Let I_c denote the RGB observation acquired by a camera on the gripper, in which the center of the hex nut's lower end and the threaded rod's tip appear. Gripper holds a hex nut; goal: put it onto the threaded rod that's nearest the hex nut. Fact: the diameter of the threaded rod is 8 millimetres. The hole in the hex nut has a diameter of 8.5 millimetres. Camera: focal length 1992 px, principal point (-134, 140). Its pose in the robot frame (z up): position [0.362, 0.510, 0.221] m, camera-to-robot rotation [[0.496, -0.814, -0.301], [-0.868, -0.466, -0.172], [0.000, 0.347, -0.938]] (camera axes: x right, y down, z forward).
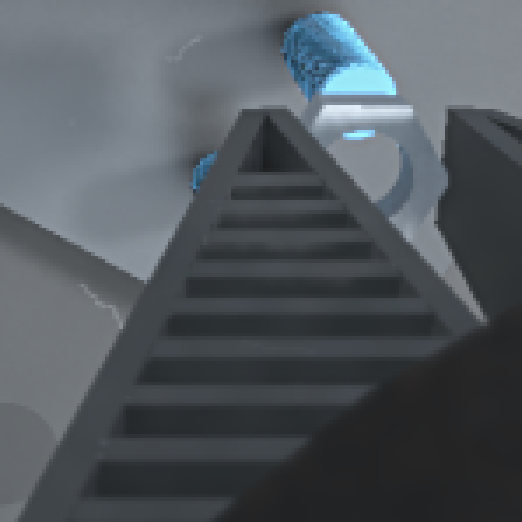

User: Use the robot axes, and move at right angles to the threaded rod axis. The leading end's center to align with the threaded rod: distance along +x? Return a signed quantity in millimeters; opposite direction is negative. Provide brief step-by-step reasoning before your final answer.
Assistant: Move right ≈ 3.9 mm, along [0.50, -0.87, 0.00]
Move toward the bottom of the picture ≈ -0.4 mm, along [-0.87, -0.50, 0.00]
x: 3.9 × 0.5 + -0.4 × -0.87 = 2.3 mm
Final answer: 2.3
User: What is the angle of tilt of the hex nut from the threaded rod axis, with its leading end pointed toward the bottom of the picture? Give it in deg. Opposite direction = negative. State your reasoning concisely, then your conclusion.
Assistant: Leading end at (353, 162)
10 mm back along its center line: (369, 186)
If it were straight, that would be at (380, 203)
The difference has a component of 16.7 px toward the top of the picture
At about 10.88 px/mm, that's 16.7 / 10.88 = 1.5 mm
Its rear end leans asin(1.5 / 10) = 9° that way, so its leading end points toward the bottom of the picture
Final answer: 9
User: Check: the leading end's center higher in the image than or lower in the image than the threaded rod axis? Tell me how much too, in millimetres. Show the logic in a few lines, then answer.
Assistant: Leading end at (353, 162), threaded rod at (357, 102)
Gap along the axis ≈ 15.4 mm
Pushed straight on, it lands at (317, 105)
Its miss has a component of 3.6 px toward the bottom of the picture
Scale that way ≈ 9.69 px/mm
Offset = 3.6 / 9.69 = 0.4 mm
Final answer: Lower, 0.4 mm
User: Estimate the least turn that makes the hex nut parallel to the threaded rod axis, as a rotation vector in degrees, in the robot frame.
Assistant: [9, -5, 0]
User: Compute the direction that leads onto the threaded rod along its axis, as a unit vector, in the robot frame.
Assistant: [0.00, 0.00, -1.00]
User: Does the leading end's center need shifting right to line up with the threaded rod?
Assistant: Yes
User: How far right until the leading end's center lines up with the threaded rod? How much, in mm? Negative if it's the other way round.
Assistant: 3.9
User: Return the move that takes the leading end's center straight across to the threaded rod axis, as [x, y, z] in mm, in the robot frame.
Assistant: [2.2, -3.2, 0.0]
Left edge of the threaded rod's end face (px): (318, 102)
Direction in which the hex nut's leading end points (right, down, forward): [0.10, -0.20, 0.98]
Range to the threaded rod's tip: 20.1 cm
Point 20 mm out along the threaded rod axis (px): (409, 176)
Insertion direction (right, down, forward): [0.00, -0.35, 0.94]
